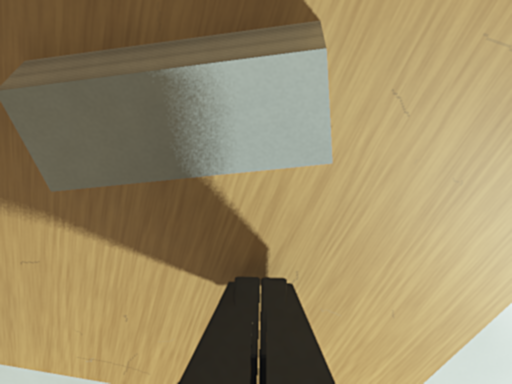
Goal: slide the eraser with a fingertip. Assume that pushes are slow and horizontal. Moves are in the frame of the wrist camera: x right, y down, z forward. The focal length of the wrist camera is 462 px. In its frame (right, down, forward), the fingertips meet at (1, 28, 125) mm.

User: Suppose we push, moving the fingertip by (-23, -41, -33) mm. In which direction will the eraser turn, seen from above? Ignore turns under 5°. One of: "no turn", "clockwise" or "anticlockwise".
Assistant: clockwise

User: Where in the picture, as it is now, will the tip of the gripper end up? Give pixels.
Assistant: (147, 129)

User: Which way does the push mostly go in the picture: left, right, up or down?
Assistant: up

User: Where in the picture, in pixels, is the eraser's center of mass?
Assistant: (177, 111)
